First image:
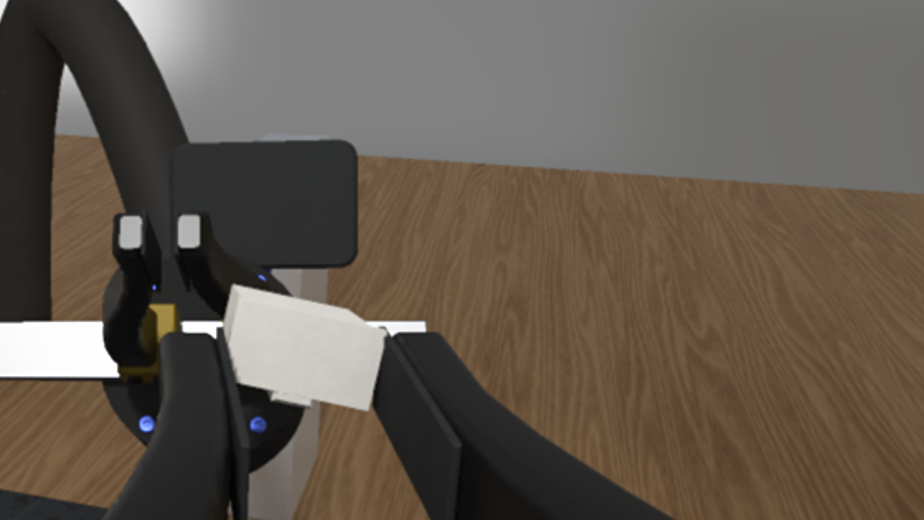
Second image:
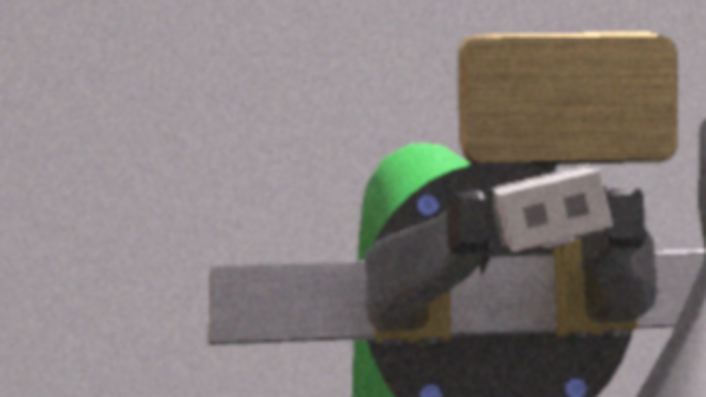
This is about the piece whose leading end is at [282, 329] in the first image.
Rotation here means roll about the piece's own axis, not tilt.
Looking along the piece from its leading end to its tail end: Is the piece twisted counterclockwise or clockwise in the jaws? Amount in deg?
12 degrees counterclockwise
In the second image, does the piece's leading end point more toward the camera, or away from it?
toward
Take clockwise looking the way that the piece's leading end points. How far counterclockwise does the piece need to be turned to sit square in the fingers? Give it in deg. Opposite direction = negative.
12
